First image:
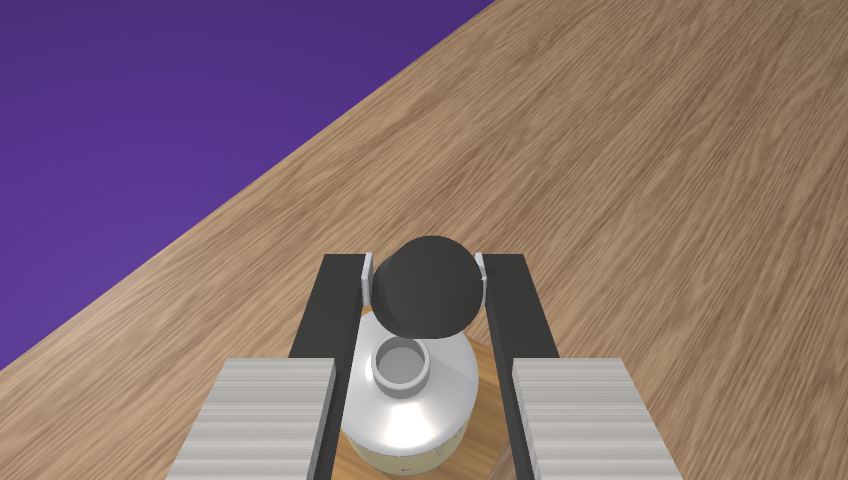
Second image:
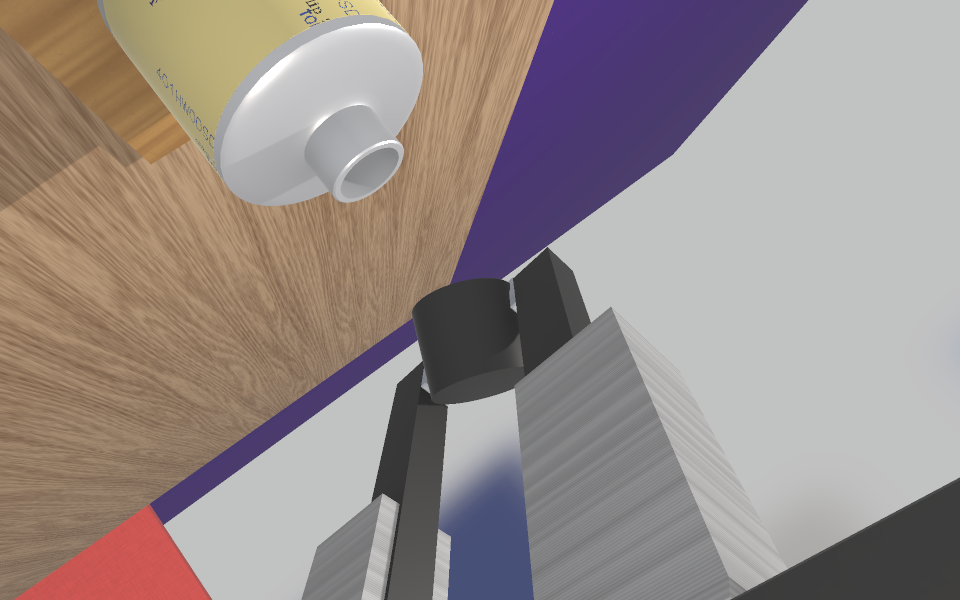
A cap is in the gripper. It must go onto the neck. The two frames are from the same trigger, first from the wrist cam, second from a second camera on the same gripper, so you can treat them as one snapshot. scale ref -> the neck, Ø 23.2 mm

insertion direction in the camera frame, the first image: [0.00, 0.53, 0.84]
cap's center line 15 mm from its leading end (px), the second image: [476, 352]

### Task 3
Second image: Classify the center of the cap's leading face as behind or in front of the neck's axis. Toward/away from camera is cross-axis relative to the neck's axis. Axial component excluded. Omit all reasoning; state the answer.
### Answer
behind

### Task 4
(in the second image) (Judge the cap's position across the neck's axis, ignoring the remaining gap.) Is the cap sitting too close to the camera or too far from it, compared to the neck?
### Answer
Too far
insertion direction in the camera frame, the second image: [-0.63, -0.76, 0.15]
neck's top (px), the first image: [400, 359]
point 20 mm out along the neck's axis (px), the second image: [415, 228]
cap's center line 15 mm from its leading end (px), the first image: [426, 289]
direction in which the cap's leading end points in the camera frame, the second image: [-0.26, -0.90, 0.36]
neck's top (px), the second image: [370, 173]
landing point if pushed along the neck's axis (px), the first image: [415, 340]
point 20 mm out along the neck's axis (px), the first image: [398, 340]
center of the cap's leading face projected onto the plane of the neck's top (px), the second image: [372, 190]
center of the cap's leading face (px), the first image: [413, 294]
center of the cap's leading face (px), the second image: [462, 301]

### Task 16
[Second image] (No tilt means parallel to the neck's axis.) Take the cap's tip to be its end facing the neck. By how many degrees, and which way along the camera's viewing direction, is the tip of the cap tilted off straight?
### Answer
13.8° away from the camera

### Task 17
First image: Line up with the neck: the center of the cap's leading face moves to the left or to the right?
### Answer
left

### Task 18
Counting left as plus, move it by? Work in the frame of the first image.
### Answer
6.4 mm
